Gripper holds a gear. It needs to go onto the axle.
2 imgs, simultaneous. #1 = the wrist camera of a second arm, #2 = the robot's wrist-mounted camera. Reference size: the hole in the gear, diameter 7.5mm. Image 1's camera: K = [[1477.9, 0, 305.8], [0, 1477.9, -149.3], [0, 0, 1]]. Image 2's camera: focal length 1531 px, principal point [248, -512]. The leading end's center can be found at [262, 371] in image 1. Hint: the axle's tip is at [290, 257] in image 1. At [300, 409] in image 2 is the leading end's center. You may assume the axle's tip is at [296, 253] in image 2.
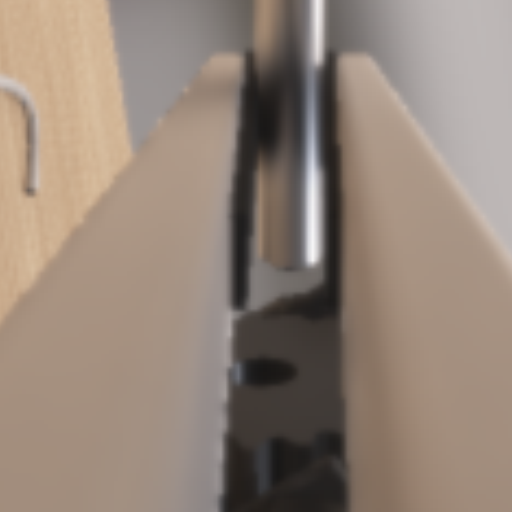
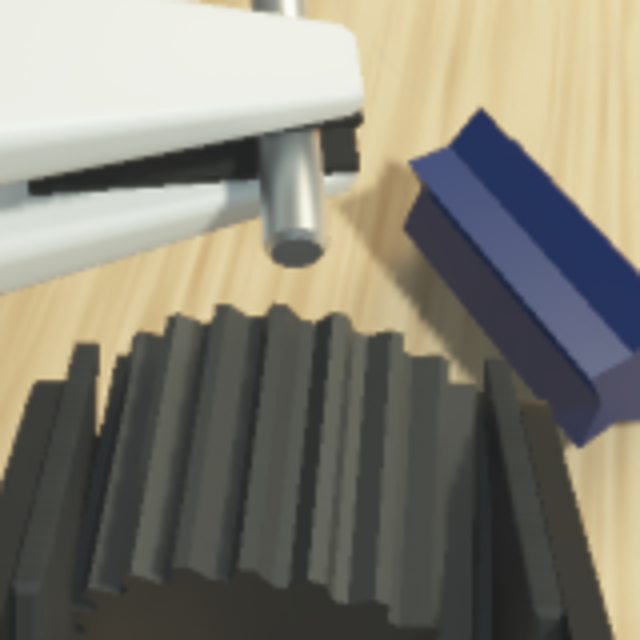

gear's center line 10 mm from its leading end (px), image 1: [263, 465]
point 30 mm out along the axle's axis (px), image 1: [290, 510]
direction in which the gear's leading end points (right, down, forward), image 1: [-0.01, -1.00, -0.05]
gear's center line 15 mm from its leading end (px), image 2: [279, 600]
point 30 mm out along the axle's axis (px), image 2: [324, 618]
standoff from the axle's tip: 13 mm
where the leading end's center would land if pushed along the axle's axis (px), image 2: [290, 270]
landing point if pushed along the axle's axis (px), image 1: [261, 260]

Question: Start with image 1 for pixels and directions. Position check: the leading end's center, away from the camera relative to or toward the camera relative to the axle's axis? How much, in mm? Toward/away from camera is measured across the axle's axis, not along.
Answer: toward, 1 mm

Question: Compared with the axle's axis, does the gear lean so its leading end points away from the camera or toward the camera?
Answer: away

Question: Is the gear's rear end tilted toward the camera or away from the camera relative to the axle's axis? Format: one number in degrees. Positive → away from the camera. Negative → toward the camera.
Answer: -11

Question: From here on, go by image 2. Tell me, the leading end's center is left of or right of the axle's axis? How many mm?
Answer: left, 1 mm

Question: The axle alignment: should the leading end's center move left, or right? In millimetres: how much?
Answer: right, 1 mm
